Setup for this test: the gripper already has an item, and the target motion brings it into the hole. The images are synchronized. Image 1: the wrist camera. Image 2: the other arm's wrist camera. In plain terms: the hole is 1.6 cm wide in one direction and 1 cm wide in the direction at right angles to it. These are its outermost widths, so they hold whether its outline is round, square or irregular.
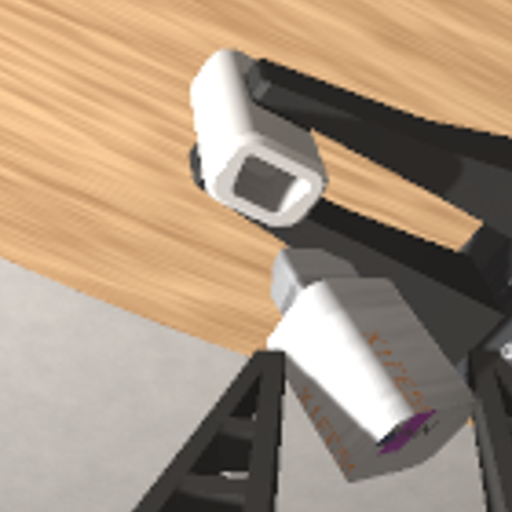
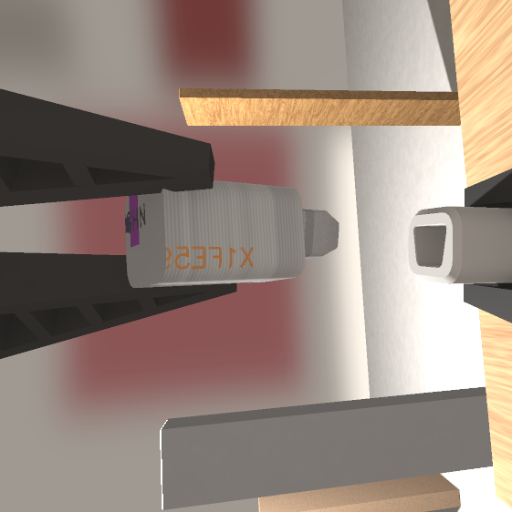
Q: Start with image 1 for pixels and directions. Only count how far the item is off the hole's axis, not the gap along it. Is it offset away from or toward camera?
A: Toward

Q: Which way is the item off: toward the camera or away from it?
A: Toward the camera, 1.4 mm.

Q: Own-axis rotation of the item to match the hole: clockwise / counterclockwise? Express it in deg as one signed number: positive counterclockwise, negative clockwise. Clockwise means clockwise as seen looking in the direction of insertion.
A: -8

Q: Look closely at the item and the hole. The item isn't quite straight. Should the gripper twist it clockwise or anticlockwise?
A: clockwise

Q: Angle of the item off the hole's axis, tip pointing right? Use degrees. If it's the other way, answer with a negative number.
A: -13

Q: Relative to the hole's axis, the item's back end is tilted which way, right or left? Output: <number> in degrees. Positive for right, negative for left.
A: 13

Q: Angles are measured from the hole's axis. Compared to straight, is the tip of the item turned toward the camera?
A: Yes

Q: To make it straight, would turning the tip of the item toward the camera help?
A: No
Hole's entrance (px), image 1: [268, 186]
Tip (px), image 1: [294, 259]
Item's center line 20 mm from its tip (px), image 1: [347, 342]
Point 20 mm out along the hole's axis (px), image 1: [284, 245]
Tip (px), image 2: [326, 237]
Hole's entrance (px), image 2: [428, 245]
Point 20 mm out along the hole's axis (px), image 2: [352, 245]
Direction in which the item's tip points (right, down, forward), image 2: [0.78, 0.00, 0.63]
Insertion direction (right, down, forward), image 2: [0.95, 0.01, 0.33]
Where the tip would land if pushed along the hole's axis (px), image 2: [428, 238]
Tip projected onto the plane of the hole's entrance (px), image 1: [271, 180]

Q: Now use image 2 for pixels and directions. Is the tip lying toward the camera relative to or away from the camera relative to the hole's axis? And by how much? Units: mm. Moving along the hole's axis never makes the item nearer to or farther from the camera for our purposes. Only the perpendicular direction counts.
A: 0.3 mm away

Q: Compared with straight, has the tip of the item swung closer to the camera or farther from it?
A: farther

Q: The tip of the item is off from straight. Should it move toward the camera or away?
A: toward
